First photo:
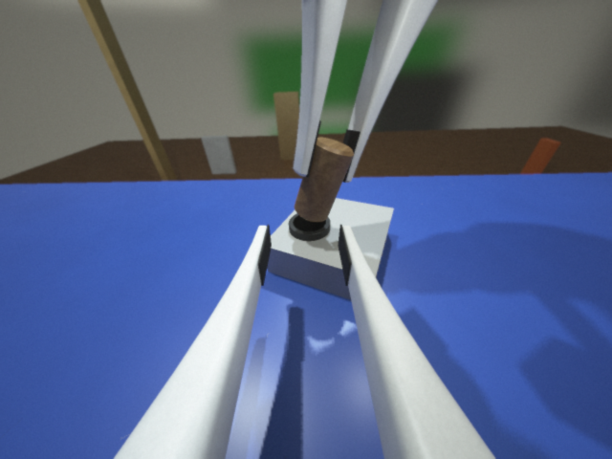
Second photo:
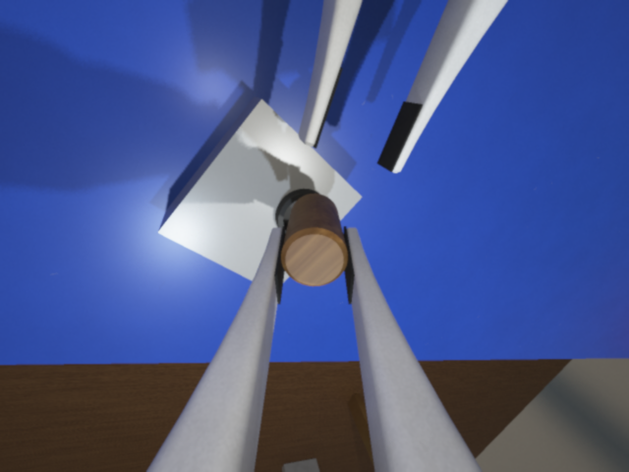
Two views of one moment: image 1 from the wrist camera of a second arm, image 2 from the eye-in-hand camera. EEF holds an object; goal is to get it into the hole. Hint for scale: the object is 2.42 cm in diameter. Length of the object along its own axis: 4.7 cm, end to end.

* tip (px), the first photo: (310, 213)
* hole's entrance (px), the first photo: (309, 221)
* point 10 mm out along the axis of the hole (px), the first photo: (308, 210)
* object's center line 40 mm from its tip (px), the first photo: (330, 156)
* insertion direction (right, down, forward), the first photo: [0.04, 0.79, 0.61]
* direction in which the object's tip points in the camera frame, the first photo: [-0.28, 0.78, 0.57]
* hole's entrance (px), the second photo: (305, 219)
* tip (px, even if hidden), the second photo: (314, 215)
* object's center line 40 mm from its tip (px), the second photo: (314, 252)
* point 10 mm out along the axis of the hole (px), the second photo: (310, 226)
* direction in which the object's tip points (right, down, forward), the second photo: [0.00, -0.41, 0.91]
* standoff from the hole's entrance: 12.3 mm
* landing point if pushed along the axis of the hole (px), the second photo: (307, 206)
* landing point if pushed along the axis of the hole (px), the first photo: (310, 227)

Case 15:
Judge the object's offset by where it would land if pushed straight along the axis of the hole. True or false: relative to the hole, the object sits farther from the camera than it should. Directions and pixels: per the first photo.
False

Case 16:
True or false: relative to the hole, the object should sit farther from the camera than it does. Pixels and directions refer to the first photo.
True

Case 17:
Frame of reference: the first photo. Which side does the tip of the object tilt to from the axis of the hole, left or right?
left

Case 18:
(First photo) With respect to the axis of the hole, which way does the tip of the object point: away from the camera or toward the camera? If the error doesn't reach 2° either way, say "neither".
neither

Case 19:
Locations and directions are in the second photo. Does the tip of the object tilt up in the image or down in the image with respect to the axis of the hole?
down

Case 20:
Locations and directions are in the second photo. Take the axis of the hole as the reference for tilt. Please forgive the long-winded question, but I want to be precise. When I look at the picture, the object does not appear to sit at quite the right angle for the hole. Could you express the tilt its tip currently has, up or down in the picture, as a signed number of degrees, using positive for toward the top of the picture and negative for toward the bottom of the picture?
-5°
